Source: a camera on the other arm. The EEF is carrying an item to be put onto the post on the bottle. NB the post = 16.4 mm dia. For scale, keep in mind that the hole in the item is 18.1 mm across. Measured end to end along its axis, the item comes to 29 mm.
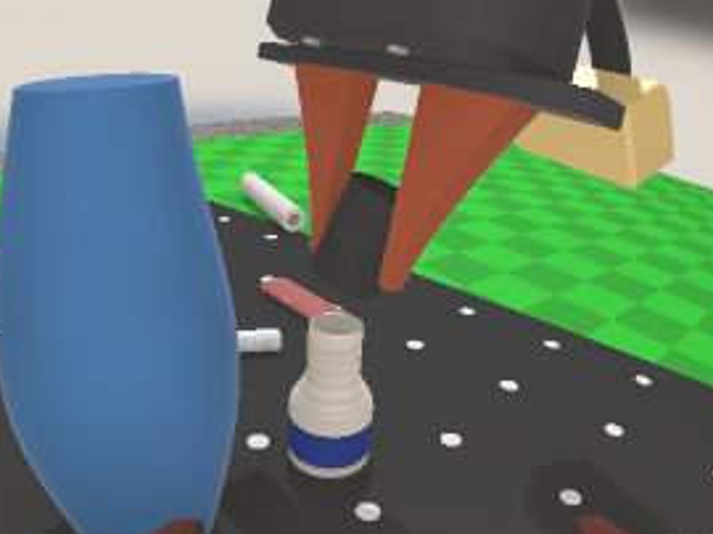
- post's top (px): x=336, y=323
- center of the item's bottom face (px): x=344, y=278
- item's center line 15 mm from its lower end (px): x=366, y=234
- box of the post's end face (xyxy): [308, 310, 363, 336]
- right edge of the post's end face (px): x=363, y=325
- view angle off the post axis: 62°
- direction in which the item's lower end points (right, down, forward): [-0.43, 0.82, 0.37]
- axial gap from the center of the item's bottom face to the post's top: 13.0 mm
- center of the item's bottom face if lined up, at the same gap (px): x=338, y=283
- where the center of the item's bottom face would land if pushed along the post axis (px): x=341, y=317
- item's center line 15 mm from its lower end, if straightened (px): x=348, y=229
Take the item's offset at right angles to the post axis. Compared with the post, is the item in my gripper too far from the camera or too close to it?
It's too far from the camera.
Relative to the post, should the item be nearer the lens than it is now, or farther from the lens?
Nearer
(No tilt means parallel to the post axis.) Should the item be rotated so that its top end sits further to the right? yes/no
no
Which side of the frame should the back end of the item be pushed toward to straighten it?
Left
